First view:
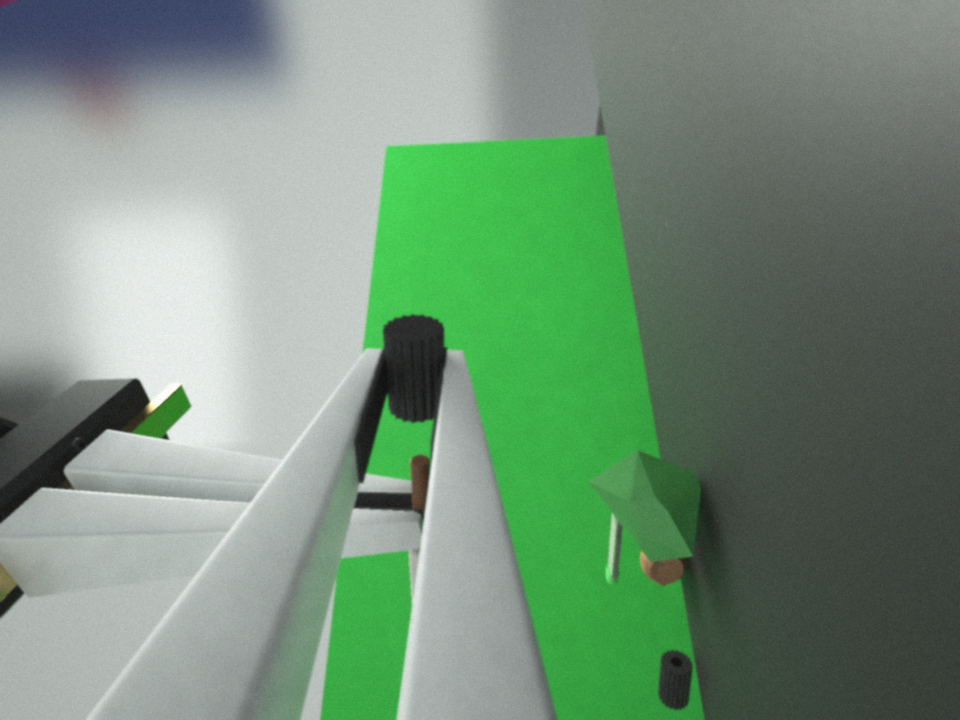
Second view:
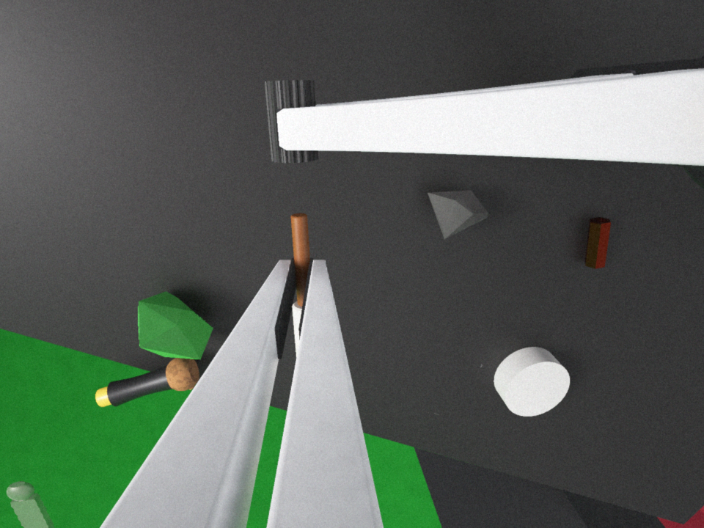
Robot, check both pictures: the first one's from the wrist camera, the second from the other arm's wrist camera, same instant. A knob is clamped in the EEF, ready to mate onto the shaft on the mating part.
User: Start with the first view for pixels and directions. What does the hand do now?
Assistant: It's lined up and straight, so slide it straight on.
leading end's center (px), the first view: [417, 406]
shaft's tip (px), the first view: [419, 460]
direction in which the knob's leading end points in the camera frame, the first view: [-0.01, 0.86, 0.51]
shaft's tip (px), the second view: [298, 215]
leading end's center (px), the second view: [295, 159]
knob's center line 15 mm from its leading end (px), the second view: [291, 108]
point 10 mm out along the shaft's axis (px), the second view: [296, 184]
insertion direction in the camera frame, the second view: [0.02, 0.93, 0.36]
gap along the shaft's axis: 17.5 mm
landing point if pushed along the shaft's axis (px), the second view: [298, 215]
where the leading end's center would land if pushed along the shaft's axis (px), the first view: [419, 460]
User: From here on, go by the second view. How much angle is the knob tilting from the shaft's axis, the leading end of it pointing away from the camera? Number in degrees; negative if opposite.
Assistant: 0
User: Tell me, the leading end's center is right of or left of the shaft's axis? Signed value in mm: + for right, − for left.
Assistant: 0.0
